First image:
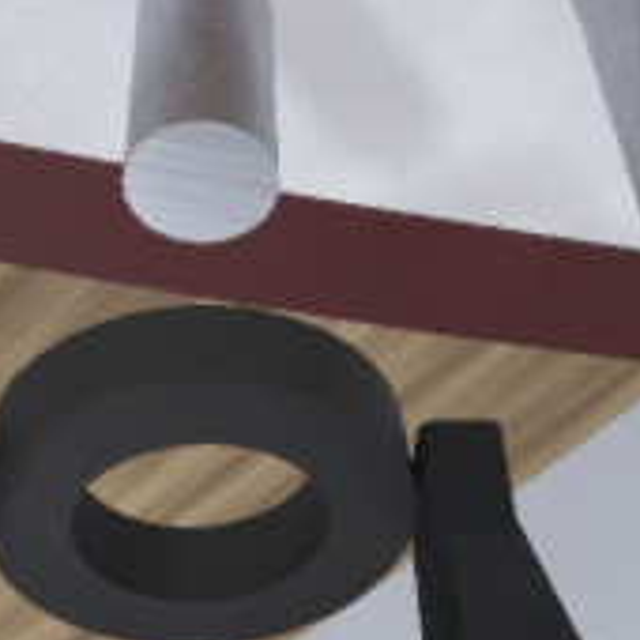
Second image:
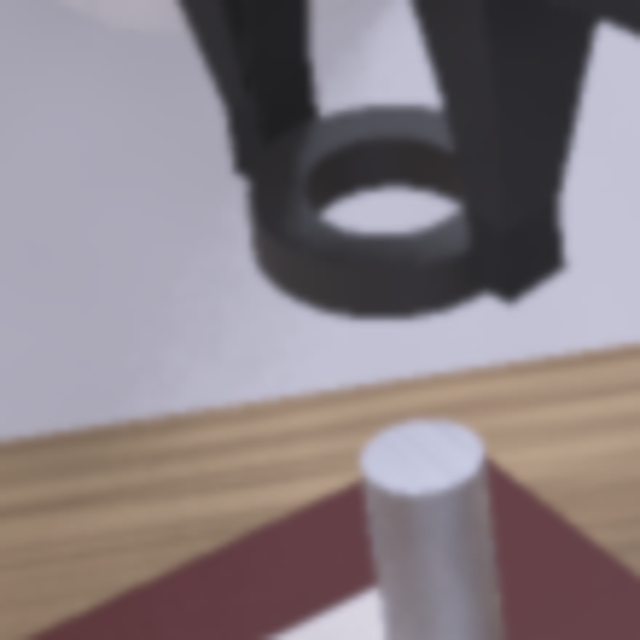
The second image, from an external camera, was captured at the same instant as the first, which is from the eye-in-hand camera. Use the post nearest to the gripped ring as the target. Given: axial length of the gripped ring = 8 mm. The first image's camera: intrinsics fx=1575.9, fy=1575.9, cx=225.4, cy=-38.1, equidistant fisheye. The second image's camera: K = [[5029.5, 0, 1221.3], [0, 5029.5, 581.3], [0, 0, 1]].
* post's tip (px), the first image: (201, 183)
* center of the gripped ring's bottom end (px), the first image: (195, 451)
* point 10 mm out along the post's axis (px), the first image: (199, 253)
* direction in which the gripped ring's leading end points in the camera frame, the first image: [-0.06, -0.52, 0.85]
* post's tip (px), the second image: (422, 456)
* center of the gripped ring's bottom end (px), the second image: (391, 238)
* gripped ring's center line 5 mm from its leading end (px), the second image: (389, 204)
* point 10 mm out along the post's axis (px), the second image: (414, 392)
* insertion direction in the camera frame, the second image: [0.00, 0.78, 0.62]
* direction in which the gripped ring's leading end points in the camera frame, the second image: [-0.05, 0.76, 0.65]
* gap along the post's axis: 33.2 mm
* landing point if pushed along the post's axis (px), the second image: (419, 458)
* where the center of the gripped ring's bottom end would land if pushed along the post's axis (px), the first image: (200, 188)

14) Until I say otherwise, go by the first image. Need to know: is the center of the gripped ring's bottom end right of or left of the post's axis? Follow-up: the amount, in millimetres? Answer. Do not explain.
0.0 mm

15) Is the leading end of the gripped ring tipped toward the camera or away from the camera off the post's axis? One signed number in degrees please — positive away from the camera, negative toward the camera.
0

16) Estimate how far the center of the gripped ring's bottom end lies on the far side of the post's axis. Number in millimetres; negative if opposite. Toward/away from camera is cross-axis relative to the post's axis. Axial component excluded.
+0.5

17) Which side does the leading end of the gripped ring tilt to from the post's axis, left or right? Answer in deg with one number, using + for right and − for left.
-3

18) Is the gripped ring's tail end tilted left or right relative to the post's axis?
right
